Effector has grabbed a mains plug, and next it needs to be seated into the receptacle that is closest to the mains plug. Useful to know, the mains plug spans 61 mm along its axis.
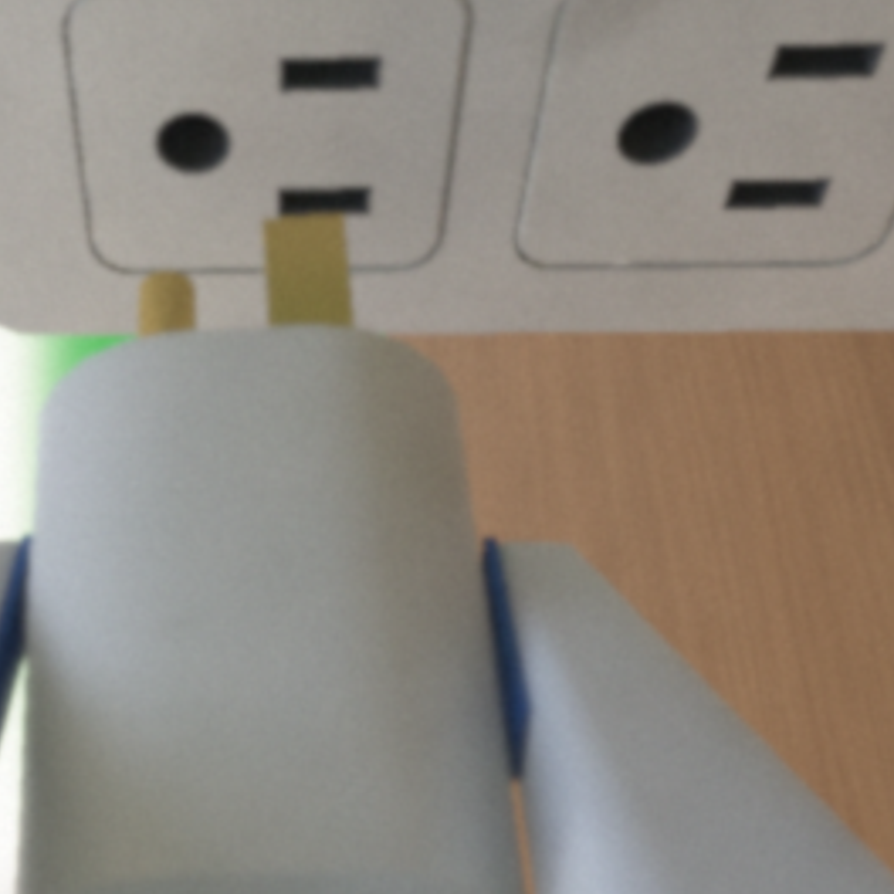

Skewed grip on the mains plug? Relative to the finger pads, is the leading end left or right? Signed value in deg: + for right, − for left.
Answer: -3
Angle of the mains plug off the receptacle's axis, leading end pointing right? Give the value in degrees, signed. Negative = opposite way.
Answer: -3
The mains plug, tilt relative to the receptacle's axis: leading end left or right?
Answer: Left
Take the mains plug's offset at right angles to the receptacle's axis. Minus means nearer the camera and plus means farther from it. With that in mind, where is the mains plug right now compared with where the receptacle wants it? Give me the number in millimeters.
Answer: +6 mm
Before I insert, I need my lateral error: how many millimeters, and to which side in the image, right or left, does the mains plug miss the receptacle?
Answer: 2 mm, left
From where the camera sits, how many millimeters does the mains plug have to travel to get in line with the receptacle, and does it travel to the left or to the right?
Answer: 2 mm, to the right
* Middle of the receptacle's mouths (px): [264, 142]
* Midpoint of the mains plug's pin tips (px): [238, 283]
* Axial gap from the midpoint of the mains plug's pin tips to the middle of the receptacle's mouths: 10 mm
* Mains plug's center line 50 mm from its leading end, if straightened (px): [216, 834]
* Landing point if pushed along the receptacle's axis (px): [241, 197]
